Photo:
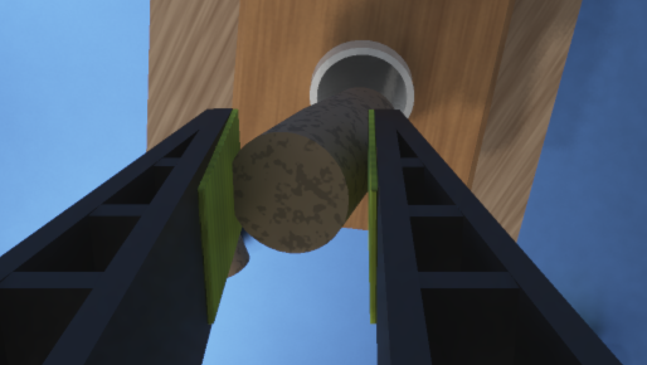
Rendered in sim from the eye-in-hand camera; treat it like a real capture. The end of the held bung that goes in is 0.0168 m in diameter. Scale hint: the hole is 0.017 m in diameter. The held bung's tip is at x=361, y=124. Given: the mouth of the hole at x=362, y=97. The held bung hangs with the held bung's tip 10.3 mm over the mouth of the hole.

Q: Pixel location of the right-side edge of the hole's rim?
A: x=407, y=97

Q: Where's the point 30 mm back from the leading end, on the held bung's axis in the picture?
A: x=307, y=175

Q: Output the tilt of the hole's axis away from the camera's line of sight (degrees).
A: 23°

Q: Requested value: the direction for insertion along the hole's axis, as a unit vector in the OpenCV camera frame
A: [-0.01, -0.49, 0.87]

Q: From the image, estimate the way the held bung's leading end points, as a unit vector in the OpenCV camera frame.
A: [0.25, -0.31, 0.92]

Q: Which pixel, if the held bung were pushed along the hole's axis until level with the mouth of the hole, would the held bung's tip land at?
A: x=361, y=101

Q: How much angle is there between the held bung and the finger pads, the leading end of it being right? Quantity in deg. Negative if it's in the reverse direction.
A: 16

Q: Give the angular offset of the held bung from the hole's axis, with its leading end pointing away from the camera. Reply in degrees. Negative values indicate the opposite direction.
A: 10

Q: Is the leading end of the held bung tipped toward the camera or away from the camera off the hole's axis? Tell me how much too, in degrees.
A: Away, 10°

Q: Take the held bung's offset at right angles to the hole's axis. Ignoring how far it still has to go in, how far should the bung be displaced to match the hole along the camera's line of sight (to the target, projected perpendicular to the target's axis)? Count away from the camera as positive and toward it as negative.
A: -0.9 mm

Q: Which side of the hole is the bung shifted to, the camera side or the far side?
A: The far side, 0.9 mm.

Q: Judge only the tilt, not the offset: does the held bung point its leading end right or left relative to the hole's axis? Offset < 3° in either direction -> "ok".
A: Right

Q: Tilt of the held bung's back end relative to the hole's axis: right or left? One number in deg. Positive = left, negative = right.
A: 16
